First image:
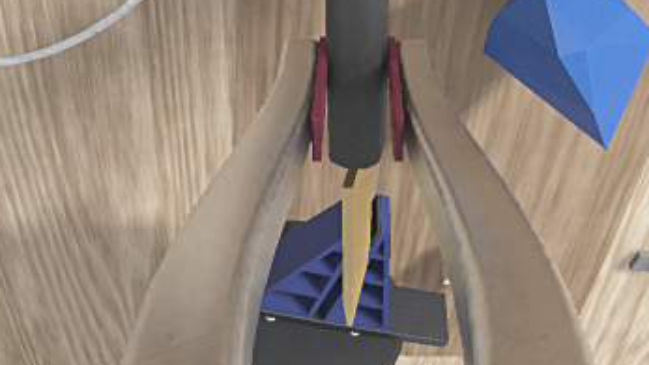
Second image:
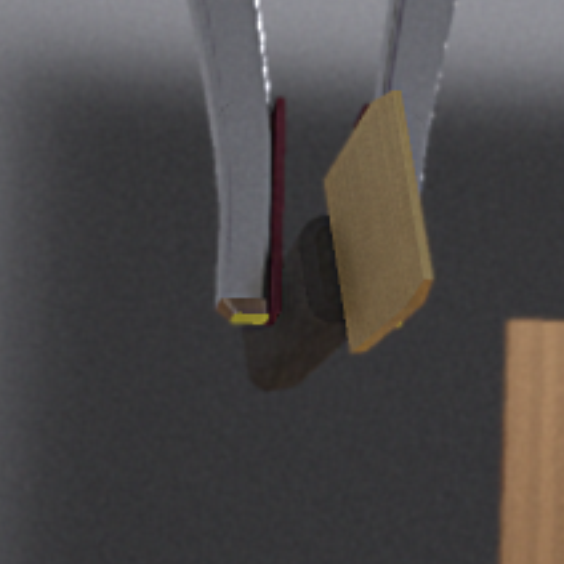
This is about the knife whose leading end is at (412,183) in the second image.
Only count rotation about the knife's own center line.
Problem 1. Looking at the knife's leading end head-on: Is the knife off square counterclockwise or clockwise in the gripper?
Counterclockwise
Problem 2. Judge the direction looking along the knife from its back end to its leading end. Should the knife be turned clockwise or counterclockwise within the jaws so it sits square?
Counterclockwise
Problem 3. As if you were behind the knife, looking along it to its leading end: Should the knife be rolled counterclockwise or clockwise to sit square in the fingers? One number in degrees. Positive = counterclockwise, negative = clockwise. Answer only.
10
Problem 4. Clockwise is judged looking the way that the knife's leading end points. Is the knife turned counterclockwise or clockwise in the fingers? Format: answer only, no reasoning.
Clockwise
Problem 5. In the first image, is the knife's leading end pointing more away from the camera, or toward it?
Away
